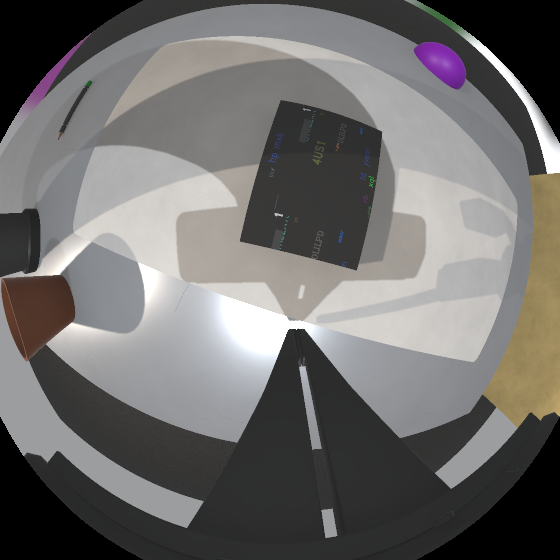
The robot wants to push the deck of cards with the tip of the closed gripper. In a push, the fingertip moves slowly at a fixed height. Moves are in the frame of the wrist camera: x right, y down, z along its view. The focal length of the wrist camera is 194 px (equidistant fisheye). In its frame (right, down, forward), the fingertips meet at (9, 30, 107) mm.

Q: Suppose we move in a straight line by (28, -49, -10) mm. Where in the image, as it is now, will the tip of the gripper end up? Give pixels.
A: (350, 243)

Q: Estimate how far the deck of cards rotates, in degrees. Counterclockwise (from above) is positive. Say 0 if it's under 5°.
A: 13
